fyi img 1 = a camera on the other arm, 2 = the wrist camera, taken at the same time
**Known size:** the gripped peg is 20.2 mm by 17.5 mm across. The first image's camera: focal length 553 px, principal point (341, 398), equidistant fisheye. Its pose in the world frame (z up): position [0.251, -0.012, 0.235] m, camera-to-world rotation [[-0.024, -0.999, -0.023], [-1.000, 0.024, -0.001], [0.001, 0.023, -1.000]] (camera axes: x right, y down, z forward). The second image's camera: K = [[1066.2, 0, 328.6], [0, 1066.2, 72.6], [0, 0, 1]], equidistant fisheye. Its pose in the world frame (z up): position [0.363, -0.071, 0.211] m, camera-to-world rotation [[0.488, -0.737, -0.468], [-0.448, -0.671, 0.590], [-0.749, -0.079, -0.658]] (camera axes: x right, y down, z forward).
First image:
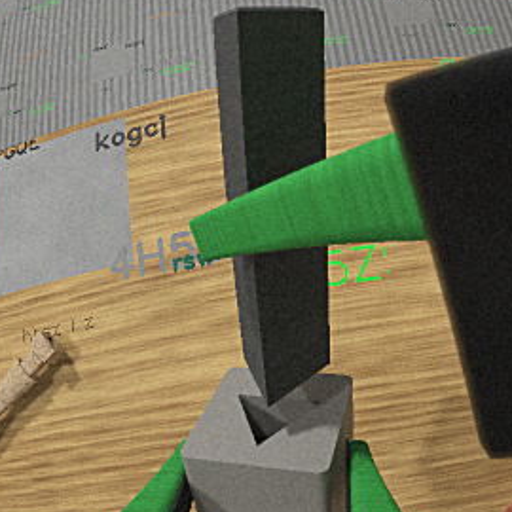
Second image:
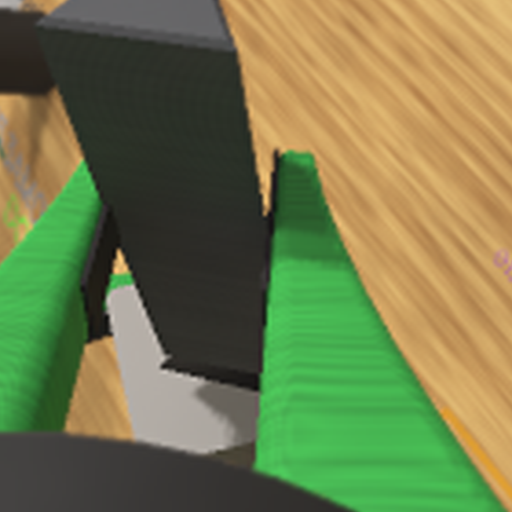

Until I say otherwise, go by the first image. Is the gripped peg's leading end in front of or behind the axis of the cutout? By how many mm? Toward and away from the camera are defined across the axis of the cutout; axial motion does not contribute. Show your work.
The first image: leading end at (280, 377), cutout at (272, 412)
The second image: leading end at (239, 336), cutout at (229, 350)
Let g be the gap along the axis, d the offset away from the first image's camera, and s the offset to the right in the first image
s ≈ 2.8 mm
In the first image it looks 7.4 mm out along the axis: 0.8 g + 0.6 d - 0.01 s = 7.4
In the second image it looks 1.8 mm across the axis (right is positive): 0.94 d + 0.35 s = 1.8
Solving: g = 8.6 mm, d = 0.9 mm
So: 0.9 mm behind

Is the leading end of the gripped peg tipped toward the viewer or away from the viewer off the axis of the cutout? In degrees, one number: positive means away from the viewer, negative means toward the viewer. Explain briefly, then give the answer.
Leading end at (280, 377)
50 mm back along its center line: (264, 147)
If it were straight, that would be at (262, 146)
The difference has a component of 1.5 px toward the viewer
At about 0.86 px/mm, that's 1.5 / 0.86 = 1.7 mm
Its back end leans asin(1.7 / 50) = 2° that way, so its leading end points away from the viewer
So: 2

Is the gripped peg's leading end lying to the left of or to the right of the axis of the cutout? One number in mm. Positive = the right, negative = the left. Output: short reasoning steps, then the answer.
Leading end at (280, 377), cutout at (272, 412)
Gap along the axis ≈ 8.6 mm
Pushed straight in, it lands at (284, 409)
Its miss has a component of 12.3 px to the right
Scale that way ≈ 4.4 px/mm
Offset = 12.3 / 4.4 = 2.8 mm
So: 2.8

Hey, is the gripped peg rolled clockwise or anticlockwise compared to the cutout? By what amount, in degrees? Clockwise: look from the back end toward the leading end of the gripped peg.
2° anticlockwise
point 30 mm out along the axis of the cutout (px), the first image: (259, 291)
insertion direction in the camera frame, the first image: [0.02, 0.81, 0.58]
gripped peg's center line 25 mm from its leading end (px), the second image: (217, 254)
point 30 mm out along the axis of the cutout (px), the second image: (208, 253)
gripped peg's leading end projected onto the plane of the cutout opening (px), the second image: (243, 360)
